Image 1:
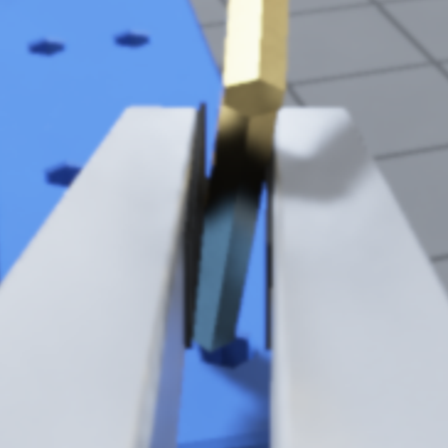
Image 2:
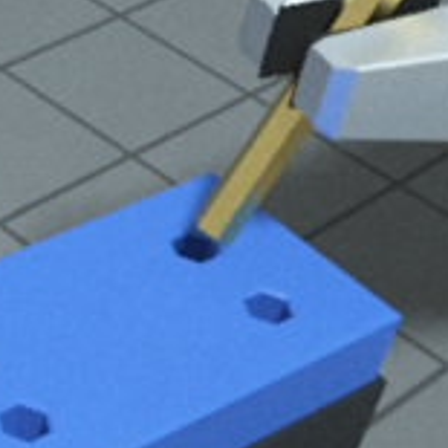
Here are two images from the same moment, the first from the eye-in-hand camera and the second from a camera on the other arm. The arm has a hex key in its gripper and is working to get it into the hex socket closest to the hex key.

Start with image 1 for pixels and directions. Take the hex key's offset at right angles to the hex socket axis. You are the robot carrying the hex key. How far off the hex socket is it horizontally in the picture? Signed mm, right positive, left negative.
-1.6 mm
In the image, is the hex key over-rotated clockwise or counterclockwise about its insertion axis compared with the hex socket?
clockwise
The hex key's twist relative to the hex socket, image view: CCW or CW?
CW
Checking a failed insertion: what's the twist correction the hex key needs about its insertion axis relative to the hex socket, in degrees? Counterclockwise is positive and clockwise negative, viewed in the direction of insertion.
13°
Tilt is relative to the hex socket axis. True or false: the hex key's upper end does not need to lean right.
true
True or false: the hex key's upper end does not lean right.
false
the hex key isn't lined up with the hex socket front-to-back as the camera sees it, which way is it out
forward, toward the camera
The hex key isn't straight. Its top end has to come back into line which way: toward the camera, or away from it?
away
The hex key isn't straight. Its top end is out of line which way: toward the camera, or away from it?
toward
